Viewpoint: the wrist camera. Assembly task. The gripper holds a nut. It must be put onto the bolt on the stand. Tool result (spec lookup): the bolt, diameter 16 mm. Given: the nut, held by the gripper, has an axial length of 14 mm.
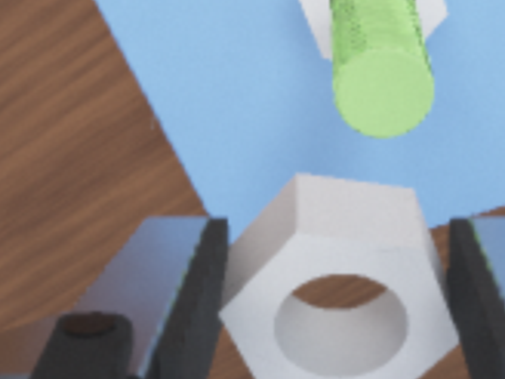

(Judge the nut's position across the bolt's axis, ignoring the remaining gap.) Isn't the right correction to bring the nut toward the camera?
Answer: Yes
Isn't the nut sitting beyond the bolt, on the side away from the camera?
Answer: Yes
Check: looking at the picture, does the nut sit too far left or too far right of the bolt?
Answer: Too far left
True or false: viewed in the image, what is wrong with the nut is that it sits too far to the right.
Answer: False
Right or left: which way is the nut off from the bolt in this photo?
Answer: It's off to the left.
